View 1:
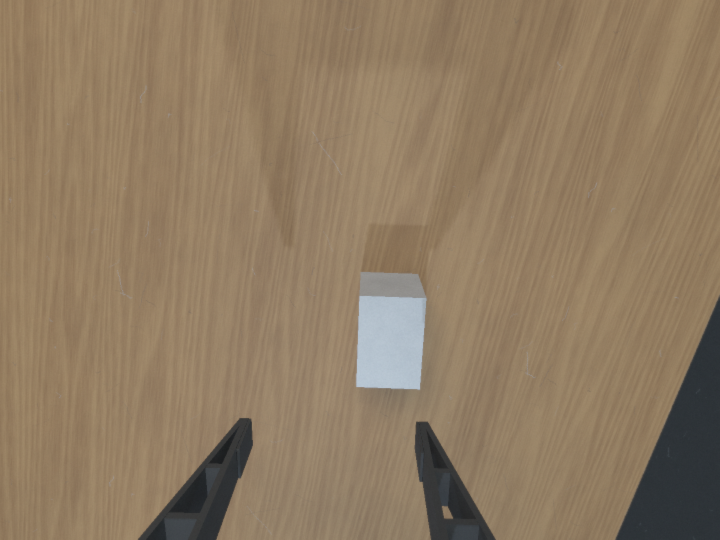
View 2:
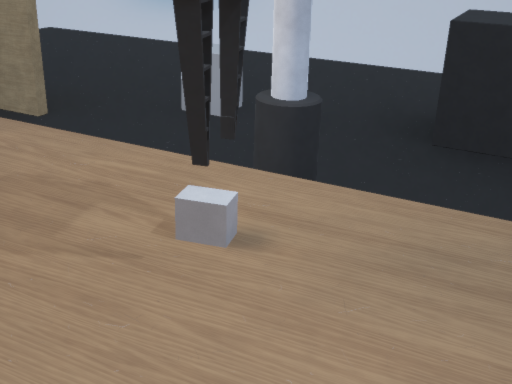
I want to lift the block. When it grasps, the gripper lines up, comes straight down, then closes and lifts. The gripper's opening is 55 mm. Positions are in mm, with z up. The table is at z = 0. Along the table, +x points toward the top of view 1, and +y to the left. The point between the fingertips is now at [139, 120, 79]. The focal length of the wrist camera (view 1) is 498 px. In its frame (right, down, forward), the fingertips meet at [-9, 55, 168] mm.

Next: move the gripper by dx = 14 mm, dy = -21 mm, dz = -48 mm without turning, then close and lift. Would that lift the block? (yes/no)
yes

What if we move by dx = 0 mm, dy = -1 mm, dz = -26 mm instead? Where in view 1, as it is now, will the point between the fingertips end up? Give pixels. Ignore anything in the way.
[340, 394]

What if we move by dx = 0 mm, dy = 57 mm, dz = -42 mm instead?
[205, 373]

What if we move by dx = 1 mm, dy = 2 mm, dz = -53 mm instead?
[338, 360]

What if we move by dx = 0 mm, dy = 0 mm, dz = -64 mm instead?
[342, 352]

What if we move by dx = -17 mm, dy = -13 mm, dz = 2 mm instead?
[372, 479]

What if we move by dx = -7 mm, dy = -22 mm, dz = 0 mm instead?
[398, 450]

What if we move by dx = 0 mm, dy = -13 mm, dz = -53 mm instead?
[370, 362]
